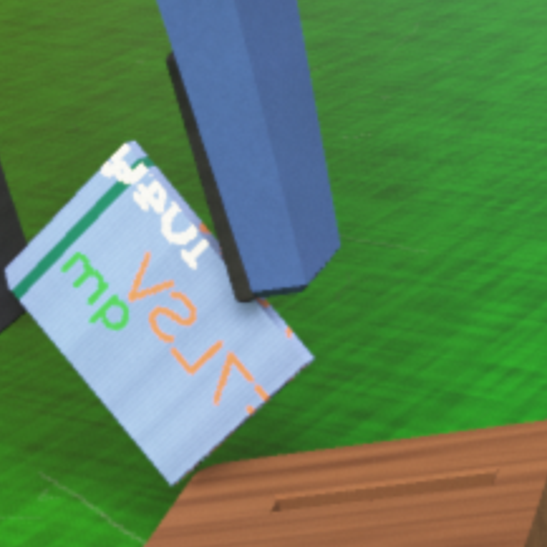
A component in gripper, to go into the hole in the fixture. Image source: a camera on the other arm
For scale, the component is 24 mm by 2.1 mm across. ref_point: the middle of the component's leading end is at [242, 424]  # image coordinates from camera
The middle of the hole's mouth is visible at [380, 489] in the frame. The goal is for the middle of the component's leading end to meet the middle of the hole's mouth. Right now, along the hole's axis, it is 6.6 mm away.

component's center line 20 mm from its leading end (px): [131, 289]
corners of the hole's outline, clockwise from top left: [276, 496], [495, 468], [489, 483], [267, 511]
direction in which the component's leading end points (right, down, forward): [0.64, 0.77, -0.03]
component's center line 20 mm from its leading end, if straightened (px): [193, 261]
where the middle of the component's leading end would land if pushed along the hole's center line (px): [257, 475]
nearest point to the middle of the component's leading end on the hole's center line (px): [365, 436]
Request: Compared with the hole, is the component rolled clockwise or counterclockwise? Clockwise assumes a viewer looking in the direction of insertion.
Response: clockwise
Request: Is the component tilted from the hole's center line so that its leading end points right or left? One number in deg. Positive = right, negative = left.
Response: 23.4
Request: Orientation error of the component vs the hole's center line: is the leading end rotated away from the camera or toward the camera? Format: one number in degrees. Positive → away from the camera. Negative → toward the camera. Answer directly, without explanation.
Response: -25.8
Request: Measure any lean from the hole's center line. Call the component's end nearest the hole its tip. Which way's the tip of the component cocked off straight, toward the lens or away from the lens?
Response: Toward
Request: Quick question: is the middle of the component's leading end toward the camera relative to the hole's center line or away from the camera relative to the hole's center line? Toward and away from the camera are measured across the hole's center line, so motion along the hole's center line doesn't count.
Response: away
